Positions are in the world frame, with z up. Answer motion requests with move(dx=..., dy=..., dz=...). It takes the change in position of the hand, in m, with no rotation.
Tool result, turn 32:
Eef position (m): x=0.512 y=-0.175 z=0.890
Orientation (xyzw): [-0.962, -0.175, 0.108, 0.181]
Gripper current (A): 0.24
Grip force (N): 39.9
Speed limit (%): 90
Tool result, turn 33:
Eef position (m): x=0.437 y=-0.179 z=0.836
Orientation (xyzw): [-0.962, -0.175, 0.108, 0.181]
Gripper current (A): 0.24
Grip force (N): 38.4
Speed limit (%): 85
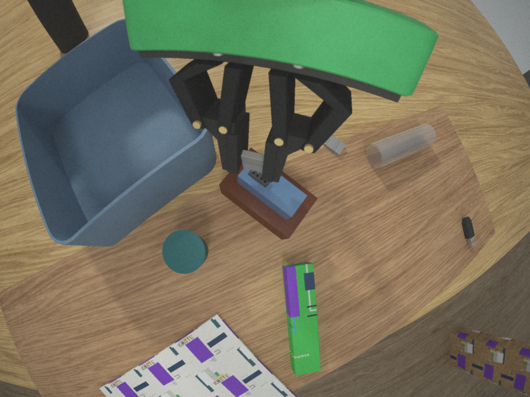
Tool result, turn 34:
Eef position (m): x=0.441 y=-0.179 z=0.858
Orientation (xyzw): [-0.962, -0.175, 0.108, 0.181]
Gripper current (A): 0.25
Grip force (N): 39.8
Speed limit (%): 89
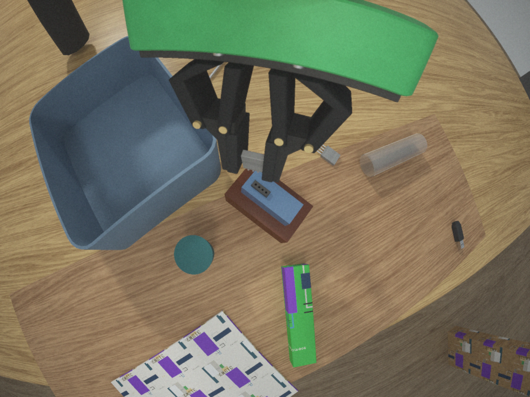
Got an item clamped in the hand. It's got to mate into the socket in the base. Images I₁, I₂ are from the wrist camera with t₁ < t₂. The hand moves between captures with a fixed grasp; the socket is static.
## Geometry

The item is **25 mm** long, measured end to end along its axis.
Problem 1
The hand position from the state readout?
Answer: x=0.441 y=-0.179 z=0.858
